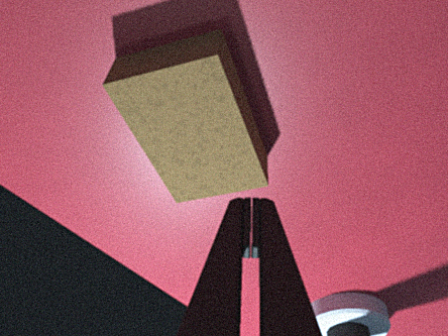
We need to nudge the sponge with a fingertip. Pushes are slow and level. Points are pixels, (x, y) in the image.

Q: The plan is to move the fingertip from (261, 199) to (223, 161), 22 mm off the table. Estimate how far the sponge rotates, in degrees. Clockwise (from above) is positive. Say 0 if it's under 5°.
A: 0
